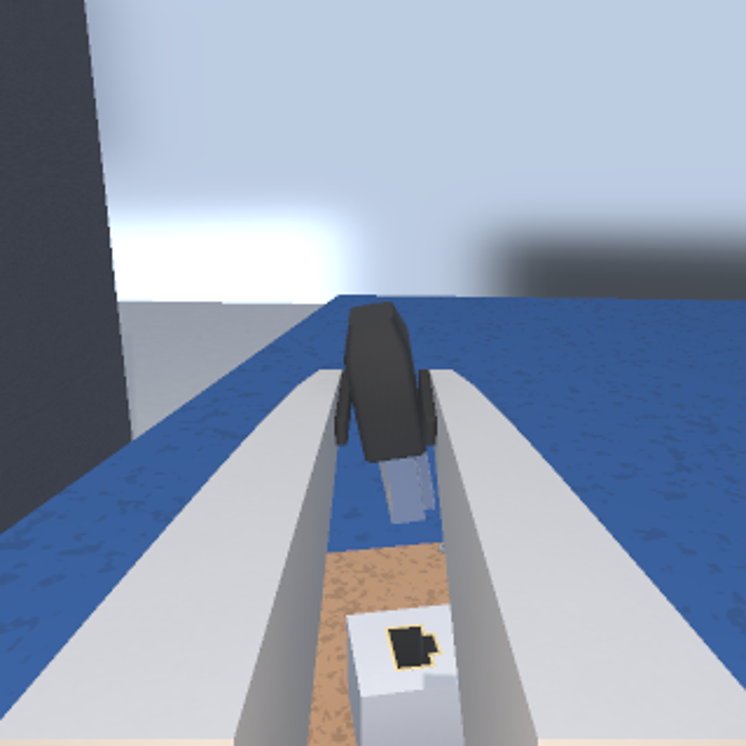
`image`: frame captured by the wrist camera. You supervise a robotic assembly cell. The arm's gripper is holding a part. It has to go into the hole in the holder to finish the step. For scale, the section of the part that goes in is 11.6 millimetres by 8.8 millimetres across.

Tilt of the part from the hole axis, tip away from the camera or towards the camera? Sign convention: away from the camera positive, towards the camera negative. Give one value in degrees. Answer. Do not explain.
5
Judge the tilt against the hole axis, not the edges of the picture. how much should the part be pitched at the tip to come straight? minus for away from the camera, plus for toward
+5°
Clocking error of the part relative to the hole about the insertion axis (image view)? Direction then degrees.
CW 9 deg
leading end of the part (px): x=407, y=505
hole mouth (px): x=409, y=646
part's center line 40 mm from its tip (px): x=372, y=321
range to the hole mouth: 17.1 cm
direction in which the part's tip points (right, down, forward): [0.17, 0.90, 0.40]
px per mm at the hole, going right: 4.6
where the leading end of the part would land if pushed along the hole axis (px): x=406, y=648
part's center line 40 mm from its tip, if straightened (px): x=409, y=313
